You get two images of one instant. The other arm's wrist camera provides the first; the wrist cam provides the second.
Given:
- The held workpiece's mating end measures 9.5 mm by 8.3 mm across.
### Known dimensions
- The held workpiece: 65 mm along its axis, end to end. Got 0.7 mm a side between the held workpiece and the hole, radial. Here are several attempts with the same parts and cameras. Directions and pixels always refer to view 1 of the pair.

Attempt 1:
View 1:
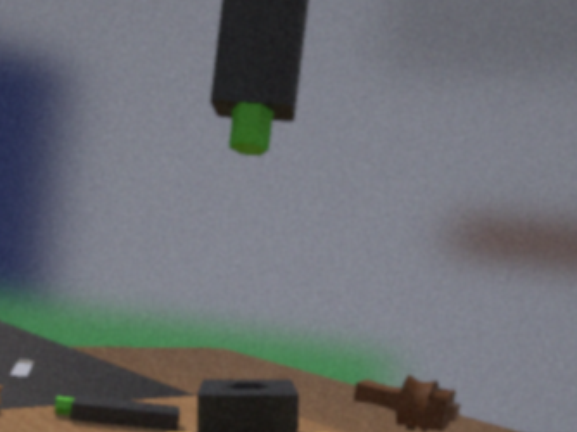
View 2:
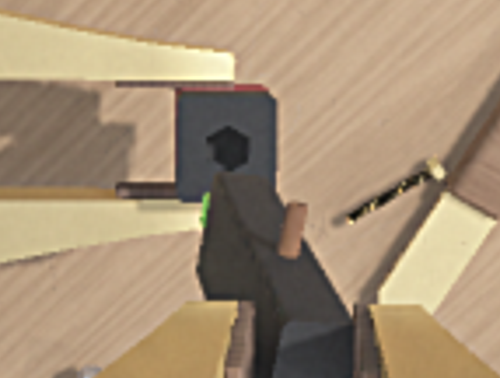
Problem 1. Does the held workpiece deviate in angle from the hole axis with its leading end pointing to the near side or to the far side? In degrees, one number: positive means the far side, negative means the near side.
-5
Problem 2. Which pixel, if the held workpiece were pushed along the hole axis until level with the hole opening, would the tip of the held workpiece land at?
(248, 389)

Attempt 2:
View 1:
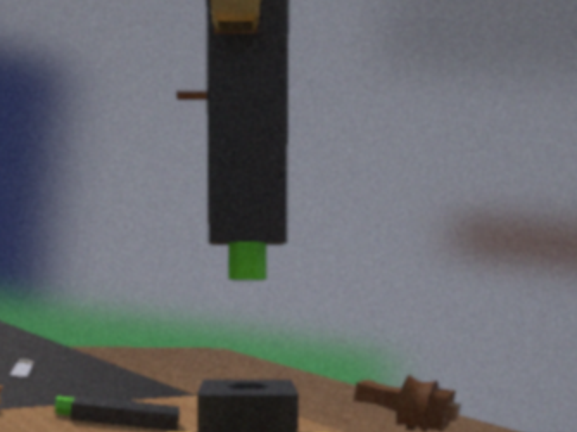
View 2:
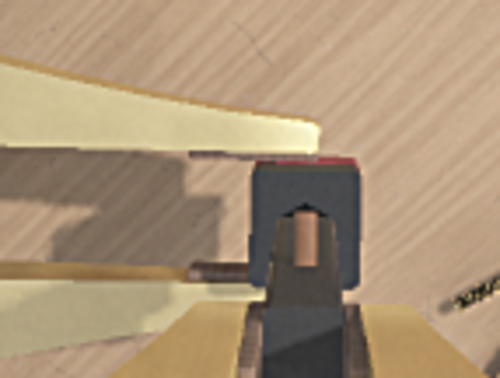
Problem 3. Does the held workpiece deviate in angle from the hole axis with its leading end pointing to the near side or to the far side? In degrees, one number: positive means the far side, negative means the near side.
0
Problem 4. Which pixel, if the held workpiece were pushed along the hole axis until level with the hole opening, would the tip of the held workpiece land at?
(247, 386)

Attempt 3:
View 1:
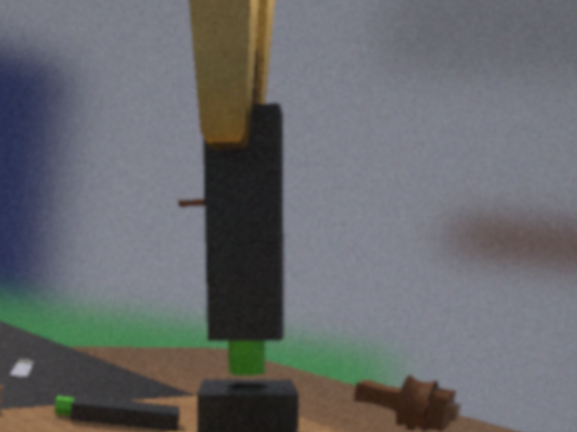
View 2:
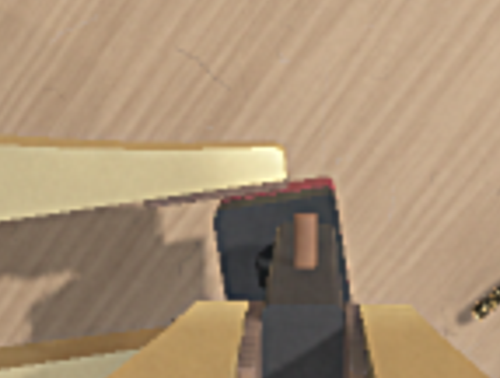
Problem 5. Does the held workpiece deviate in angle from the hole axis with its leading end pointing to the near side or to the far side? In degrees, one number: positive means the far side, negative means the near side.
0
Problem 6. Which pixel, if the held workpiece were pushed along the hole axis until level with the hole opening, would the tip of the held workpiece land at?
(246, 383)

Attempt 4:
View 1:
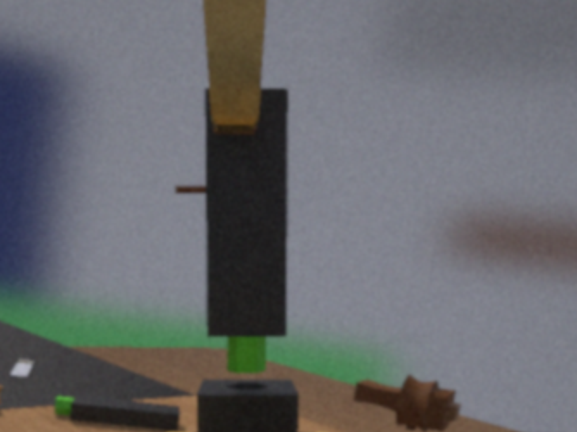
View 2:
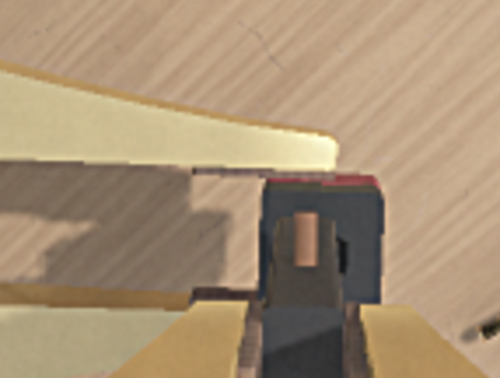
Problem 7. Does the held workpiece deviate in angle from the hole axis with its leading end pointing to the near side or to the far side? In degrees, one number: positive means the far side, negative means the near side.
0
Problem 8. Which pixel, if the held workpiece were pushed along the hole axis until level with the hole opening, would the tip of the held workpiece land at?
(246, 388)

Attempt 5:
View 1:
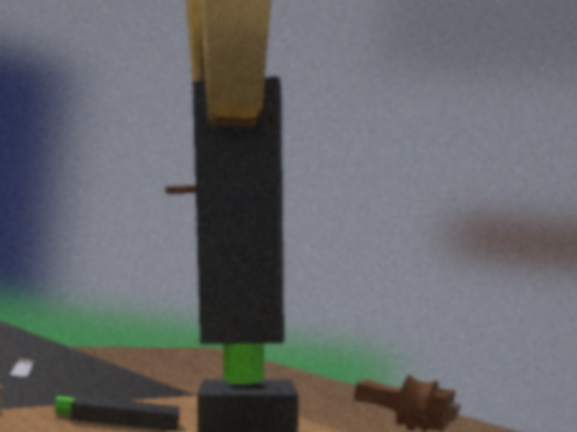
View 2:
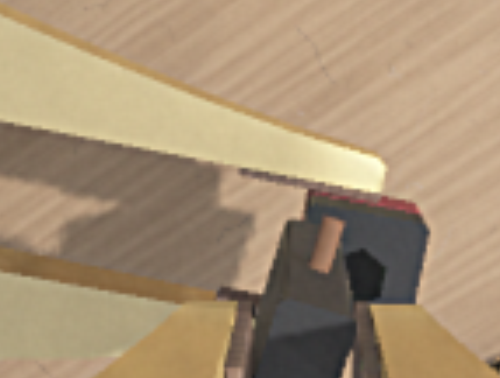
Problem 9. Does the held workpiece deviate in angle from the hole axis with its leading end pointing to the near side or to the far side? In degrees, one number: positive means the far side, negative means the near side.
0
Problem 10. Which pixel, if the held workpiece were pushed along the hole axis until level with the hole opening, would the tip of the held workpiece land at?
(243, 394)

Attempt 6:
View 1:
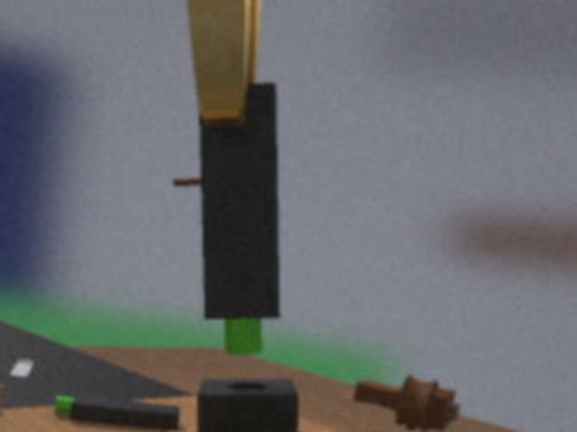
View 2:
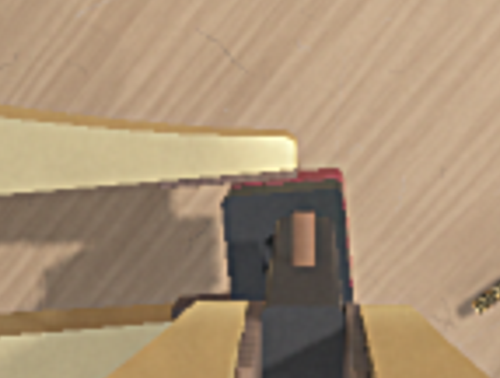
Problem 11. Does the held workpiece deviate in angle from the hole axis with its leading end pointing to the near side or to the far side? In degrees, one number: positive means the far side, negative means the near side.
-2
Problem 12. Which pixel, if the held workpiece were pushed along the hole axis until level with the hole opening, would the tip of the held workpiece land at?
(243, 383)
